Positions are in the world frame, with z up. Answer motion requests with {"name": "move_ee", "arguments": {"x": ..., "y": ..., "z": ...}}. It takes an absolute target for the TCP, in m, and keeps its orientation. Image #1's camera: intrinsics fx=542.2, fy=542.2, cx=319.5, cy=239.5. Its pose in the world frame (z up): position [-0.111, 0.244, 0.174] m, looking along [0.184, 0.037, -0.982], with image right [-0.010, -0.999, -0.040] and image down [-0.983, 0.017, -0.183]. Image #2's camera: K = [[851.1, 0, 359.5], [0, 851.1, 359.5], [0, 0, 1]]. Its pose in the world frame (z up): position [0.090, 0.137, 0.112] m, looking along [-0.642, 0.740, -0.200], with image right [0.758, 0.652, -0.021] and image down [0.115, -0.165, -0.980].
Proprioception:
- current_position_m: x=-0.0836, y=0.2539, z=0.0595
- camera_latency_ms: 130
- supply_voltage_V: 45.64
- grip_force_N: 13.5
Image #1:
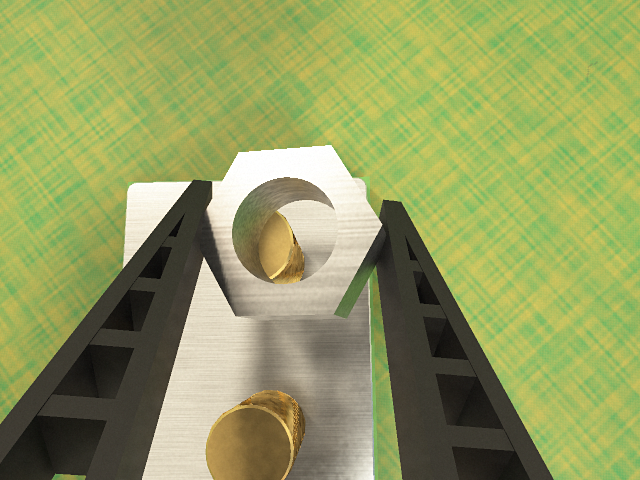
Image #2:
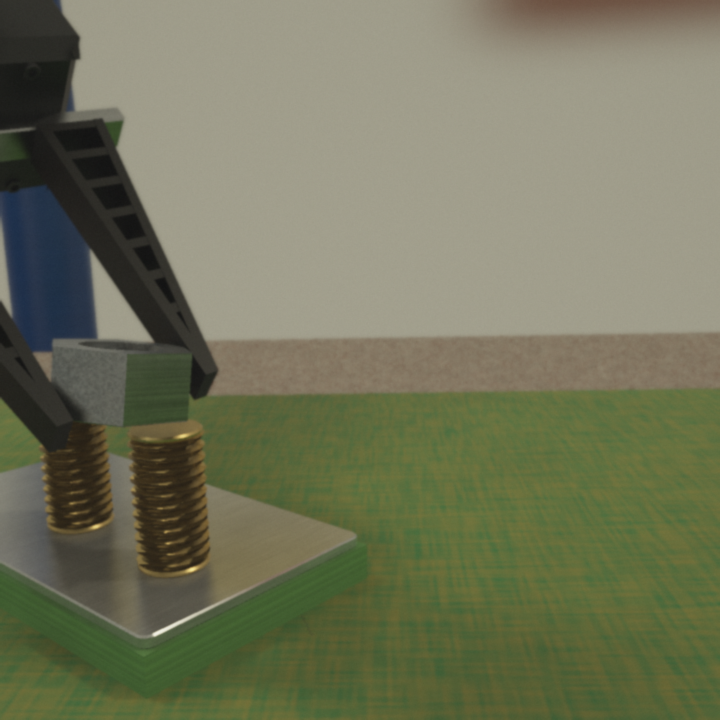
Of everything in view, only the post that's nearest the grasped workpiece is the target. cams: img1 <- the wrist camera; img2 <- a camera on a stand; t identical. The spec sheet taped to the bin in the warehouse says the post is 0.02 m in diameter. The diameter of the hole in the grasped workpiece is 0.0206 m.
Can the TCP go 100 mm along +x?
{"name": "move_ee", "arguments": {"x": 0.0164, "y": 0.2539, "z": 0.0595}}

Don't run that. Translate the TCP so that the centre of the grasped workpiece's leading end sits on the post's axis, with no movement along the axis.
{"name": "move_ee", "arguments": {"x": -0.0816, "y": 0.2664, "z": 0.0595}}

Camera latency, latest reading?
130 ms
